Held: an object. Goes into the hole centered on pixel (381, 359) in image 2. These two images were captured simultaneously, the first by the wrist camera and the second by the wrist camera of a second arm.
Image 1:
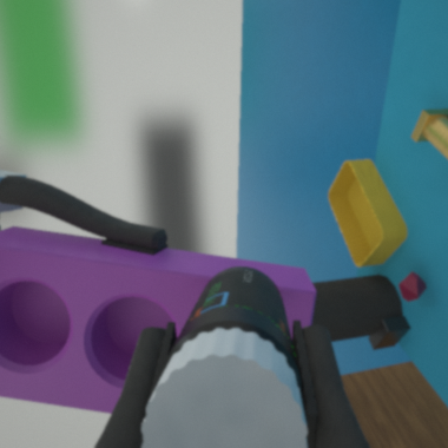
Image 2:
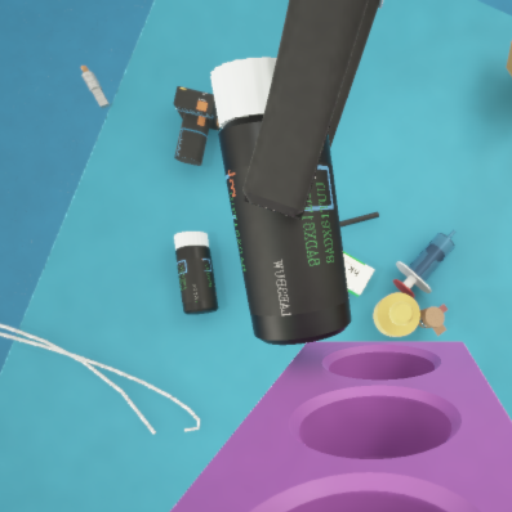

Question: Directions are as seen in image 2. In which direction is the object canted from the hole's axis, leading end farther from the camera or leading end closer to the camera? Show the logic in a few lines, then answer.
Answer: If it were straight, the object would be seen about 77° from end-on
It's seen about 76° from end-on
Its back end leans 77 - 76 = 1° closer to the camera, so its leading end points farther from the camera
Answer: Farther

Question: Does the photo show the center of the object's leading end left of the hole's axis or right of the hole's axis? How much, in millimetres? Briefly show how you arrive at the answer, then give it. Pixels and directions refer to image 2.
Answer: Leading end at (304, 332), hole at (381, 359)
Gap along the axis ≈ 9.5 mm
Pushed straight in, it lands at (306, 362)
Its miss has a component of 76.0 px left
Scale that way ≈ 3.3 px/mm
Offset = 76.0 / 3.3 = 23.0 mm
Answer: 23.0 mm left

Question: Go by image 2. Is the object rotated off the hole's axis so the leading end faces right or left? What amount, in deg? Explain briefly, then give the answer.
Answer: Leading end at (304, 332)
50 mm back along its center line: (278, 156)
If it were straight, that would be at (298, 156)
The difference has a component of 19.3 px left
At about 3.72 px/mm, that's 19.3 / 3.72 = 5.2 mm
Its back end leans asin(5.2 / 50) = 6° that way, so its leading end points right
Answer: 6 deg right
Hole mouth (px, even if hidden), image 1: (241, 358)
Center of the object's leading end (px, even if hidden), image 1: (241, 307)
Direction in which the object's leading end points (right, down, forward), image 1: [0.06, 0.06, 1.00]
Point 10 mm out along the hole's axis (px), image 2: (381, 328)
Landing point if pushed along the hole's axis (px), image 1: (241, 296)

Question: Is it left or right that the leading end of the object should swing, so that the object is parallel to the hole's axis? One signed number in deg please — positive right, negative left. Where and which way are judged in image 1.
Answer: -2

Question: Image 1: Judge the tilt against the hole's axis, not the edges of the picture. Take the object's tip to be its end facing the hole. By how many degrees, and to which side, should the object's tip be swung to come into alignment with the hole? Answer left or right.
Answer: 2 degrees, left
